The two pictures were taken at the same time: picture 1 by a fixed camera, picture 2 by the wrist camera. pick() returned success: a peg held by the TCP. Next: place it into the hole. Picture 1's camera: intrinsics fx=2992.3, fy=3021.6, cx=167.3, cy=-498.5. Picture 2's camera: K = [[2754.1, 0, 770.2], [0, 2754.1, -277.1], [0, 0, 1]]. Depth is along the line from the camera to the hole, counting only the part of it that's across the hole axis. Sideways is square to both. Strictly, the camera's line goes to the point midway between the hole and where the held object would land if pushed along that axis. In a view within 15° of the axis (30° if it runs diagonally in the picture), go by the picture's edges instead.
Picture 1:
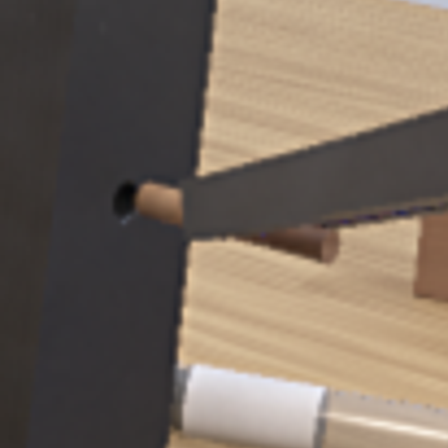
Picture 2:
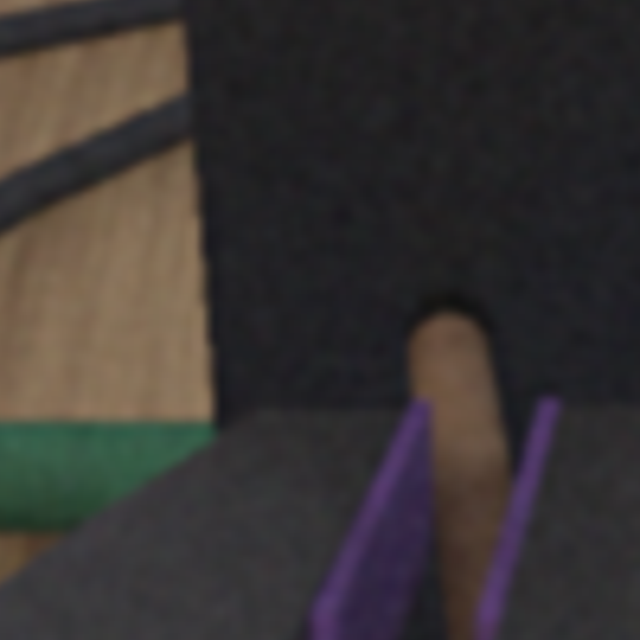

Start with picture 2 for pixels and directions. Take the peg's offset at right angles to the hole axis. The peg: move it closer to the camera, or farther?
Farther

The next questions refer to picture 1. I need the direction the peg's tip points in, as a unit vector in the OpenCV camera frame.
[-0.78, -0.06, 0.62]

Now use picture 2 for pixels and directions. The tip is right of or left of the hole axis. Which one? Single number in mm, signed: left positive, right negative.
0.0

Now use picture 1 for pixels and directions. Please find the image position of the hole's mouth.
(127, 200)

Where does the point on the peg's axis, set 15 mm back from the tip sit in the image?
(236, 223)

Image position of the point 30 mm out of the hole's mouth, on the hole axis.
(292, 250)

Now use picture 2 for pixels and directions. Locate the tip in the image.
(447, 350)

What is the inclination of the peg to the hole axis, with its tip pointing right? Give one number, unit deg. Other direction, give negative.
-6.5

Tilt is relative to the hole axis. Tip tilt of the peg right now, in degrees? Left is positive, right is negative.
+6.5°

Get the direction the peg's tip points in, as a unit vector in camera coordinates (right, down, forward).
[-0.20, -0.32, 0.92]

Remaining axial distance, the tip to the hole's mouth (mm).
3.6 mm

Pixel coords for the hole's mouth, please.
(448, 330)

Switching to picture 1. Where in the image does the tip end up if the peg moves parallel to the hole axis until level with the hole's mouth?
(127, 194)

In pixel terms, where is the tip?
(146, 199)

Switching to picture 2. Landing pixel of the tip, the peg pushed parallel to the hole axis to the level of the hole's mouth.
(448, 316)

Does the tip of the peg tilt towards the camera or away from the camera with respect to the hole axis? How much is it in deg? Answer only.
0.5° away

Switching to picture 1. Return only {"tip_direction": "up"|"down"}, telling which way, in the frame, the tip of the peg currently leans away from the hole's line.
{"tip_direction": "down"}

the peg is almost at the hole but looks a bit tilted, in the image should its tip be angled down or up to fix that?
its tip should be angled up.
